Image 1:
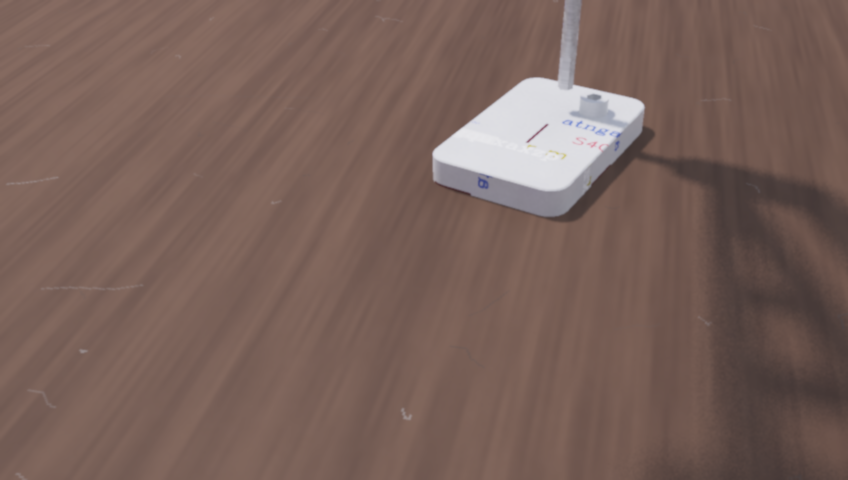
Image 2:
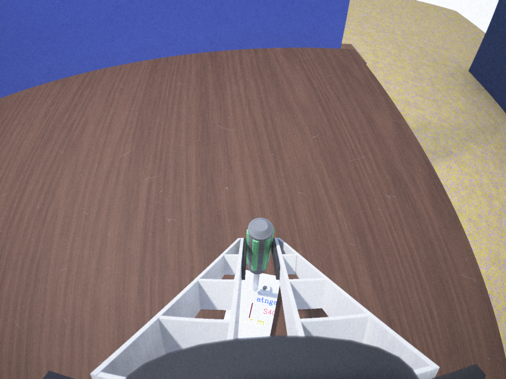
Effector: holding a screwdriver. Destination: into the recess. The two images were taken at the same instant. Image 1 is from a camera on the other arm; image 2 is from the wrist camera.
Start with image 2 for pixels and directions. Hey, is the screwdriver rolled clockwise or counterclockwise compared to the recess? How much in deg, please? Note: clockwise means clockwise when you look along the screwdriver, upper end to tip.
Can't tell exactly from this view: probably between 12° clockwise and 19° counterclockwise. I'd look again from closer, or from another side.
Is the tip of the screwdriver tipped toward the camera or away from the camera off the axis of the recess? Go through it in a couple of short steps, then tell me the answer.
Tip at (255, 289)
50 mm back along its center line: (257, 267)
If it were straight, that would be at (255, 270)
The difference has a component of 2.9 px away from the camera
At about 1.39 px/mm, that's 2.9 / 1.39 = 2.1 mm
Its upper end leans asin(2.1 / 50) = 2° that way, so its tip points toward the camera
Answer: Toward
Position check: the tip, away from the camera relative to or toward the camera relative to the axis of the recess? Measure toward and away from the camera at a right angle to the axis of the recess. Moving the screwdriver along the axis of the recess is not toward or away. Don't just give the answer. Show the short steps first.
Image 2: tip at (255, 289), recess at (265, 288)
Image 1: tip at (565, 88), recess at (594, 96)
Let g be the gap along the axis, d the offset away from image 2's camera, and s the offset to the right in image 2
s ≈ -8.1 mm
In image 2 it looks -2.3 mm out along the axis: 0.27 g + 0.96 d + 0.06 s = -2.3
In image 1 it looks 2.0 mm out along the axis: 0.91 g + 0.4 d - 0.11 s = 2.0
Solving: g = 2.3 mm, d = -2.5 mm
Answer: Toward
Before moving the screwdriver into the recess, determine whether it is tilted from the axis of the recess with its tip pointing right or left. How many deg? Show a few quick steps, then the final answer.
Tip at (255, 289)
50 mm back along its center line: (257, 267)
If it were straight, that would be at (255, 270)
The difference has a component of 1.0 px right
At about 1.5 px/mm, that's 1.0 / 1.5 = 0.7 mm
Its upper end leans asin(0.7 / 50) = 1° that way, so its tip points left
Answer: 1° left
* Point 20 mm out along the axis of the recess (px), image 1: (600, 30)
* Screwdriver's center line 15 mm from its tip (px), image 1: (569, 37)
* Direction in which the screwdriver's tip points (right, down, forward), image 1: [-0.01, 0.85, 0.52]
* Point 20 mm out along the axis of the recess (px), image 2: (266, 281)
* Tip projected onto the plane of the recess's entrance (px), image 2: (255, 290)
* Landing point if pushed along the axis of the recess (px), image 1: (564, 95)
